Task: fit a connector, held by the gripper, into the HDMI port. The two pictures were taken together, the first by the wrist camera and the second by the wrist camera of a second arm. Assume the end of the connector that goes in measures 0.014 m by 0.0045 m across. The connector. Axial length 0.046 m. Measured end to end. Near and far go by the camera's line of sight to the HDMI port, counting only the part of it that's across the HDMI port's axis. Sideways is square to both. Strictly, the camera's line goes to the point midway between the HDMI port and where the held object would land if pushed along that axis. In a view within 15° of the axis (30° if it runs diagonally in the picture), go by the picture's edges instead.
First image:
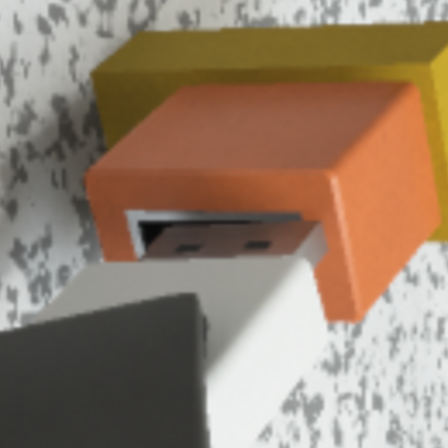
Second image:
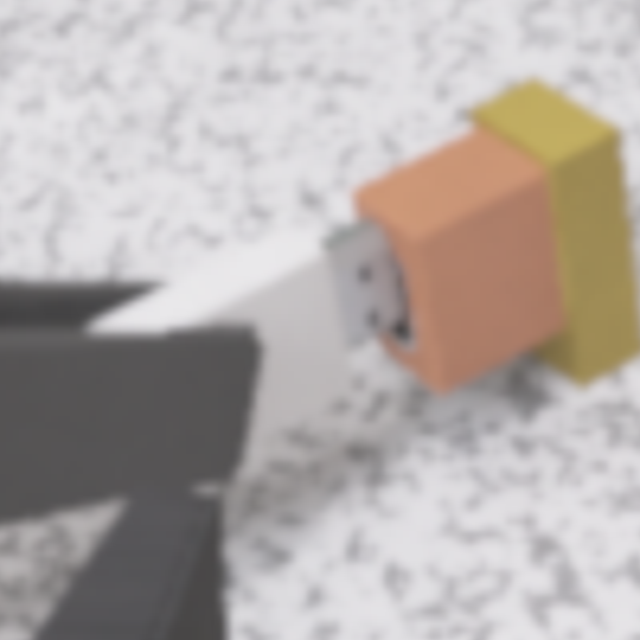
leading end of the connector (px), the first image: (250, 246)
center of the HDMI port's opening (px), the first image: (219, 247)
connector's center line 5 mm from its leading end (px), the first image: (226, 276)
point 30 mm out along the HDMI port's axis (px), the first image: (44, 430)
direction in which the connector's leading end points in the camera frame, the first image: [0.38, -0.54, 0.75]
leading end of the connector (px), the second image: (387, 273)
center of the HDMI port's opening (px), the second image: (395, 294)
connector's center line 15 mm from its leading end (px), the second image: (279, 331)
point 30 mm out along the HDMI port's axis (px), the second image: (172, 412)
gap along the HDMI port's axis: 0.3 mm
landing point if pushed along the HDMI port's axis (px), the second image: (389, 272)
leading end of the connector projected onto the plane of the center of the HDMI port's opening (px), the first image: (252, 245)
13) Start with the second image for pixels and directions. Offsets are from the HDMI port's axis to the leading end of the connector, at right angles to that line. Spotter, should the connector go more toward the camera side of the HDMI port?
No
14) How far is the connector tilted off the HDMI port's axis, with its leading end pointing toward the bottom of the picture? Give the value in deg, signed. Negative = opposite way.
-0.6
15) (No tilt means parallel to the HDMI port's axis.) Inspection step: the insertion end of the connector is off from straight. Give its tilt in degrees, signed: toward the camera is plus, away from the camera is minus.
-2.2°
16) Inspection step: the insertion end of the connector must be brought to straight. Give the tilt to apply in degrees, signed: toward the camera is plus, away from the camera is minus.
2.2°
